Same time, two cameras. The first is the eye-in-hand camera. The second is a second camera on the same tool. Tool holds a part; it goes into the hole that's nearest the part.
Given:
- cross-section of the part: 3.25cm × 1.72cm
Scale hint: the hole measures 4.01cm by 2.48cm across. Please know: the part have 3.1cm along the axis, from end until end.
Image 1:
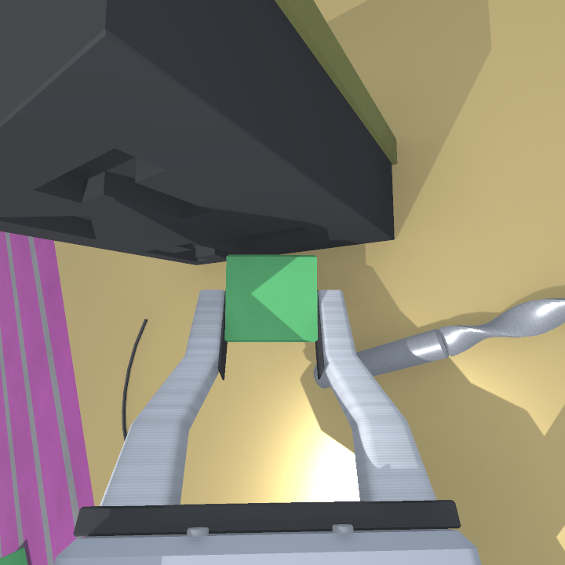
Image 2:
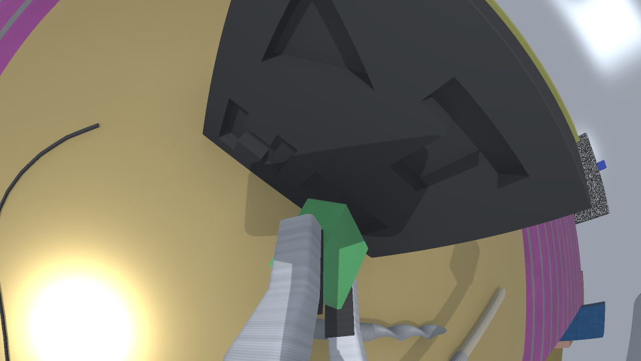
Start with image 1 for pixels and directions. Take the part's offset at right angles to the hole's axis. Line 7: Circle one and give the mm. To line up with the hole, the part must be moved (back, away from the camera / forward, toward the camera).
Back, away from the camera, 4.9 mm
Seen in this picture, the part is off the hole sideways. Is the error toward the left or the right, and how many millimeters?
Toward the left, 0.9 mm
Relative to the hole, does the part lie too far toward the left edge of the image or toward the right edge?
It lies too far toward the left edge.
